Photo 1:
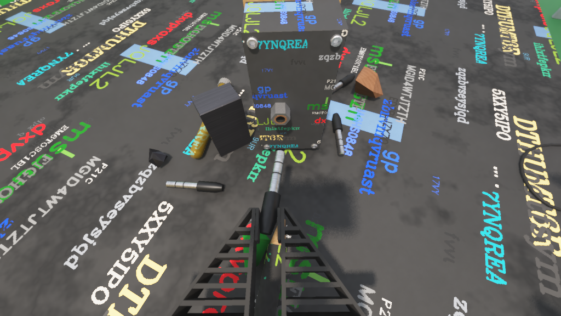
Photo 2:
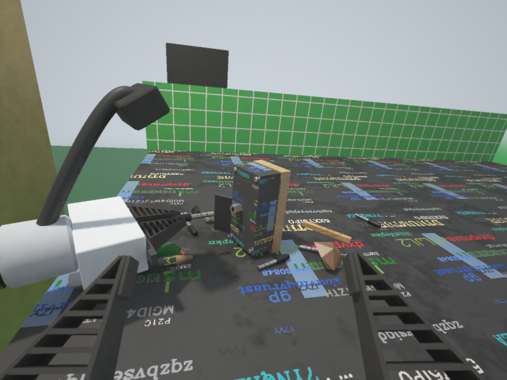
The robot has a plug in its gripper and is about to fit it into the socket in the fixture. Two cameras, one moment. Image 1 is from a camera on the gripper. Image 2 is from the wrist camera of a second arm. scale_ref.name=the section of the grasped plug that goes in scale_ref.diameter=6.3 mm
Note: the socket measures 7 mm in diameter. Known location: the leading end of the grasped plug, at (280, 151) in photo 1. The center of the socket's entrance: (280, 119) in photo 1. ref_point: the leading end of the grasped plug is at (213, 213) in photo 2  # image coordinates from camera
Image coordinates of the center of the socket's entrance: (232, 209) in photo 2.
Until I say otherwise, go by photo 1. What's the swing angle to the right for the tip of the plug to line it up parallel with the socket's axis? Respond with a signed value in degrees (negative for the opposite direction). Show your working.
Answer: Tip at (280, 151)
50 mm back along its center line: (266, 229)
If it were straight, that would be at (281, 230)
The difference has a component of 15.7 px to the left
At about 1.86 px/mm, that's 15.7 / 1.86 = 8.4 mm
Its back end leans asin(8.4 / 50) = 10° that way, so its tip points to the right
=> -10
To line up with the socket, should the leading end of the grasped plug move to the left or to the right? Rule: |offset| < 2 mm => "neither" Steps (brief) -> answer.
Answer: Tip at (280, 151), socket at (280, 119)
Gap along the axis ≈ 28.6 mm
Pushed straight in, it lands at (280, 118)
Its miss has a component of 0.0 px to the left
Scale that way ≈ 1.36 px/mm
Offset = 0.0 / 1.36 = 0.0 mm
=> neither
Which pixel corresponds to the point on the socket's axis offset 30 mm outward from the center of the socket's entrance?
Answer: (280, 154)
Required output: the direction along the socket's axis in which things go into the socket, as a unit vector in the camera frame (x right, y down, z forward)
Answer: [-0.01, -0.86, 0.51]
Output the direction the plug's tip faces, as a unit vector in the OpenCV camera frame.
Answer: [0.16, -0.85, 0.50]
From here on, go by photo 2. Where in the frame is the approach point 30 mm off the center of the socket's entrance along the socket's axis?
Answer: (212, 214)
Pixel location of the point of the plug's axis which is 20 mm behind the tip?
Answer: (198, 215)
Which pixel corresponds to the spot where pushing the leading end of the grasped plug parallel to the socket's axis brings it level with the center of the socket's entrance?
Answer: (232, 209)
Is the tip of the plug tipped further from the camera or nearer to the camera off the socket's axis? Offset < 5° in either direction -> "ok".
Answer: nearer
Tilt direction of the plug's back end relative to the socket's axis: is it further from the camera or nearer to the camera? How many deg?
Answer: 9° further
